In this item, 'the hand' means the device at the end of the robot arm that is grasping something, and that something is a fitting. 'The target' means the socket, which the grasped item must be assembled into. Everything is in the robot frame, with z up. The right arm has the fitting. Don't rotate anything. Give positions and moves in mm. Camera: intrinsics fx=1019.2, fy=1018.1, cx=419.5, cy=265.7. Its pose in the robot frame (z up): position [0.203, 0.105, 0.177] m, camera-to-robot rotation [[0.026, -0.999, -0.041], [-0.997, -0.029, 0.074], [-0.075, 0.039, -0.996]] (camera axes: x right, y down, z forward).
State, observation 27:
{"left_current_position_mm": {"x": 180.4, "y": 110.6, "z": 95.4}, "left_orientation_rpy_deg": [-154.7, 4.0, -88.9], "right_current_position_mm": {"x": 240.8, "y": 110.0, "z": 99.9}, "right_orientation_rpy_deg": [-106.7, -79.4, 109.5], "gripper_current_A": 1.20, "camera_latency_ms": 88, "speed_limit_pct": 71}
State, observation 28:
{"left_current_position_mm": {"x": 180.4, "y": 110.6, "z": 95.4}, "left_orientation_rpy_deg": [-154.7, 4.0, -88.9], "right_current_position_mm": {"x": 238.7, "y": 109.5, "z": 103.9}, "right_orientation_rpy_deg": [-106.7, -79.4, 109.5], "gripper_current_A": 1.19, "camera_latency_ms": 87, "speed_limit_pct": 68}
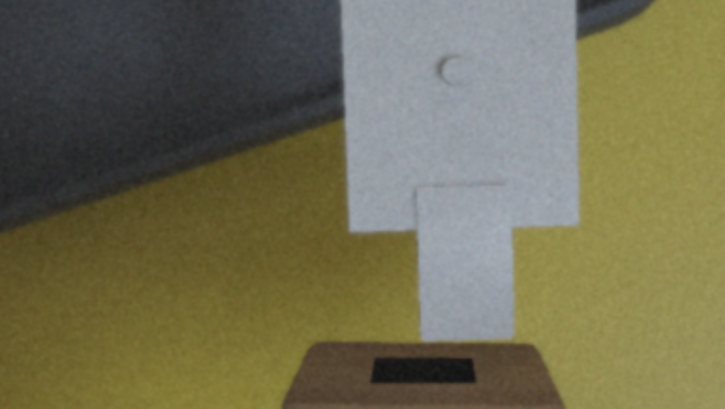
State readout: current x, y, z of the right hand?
{"x": 238.7, "y": 109.5, "z": 103.9}
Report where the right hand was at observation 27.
{"x": 240.8, "y": 110.0, "z": 99.9}
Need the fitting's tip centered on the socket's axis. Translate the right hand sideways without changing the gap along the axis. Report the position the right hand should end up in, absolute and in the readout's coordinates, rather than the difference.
{"x": 238.5, "y": 112.5, "z": 105.1}
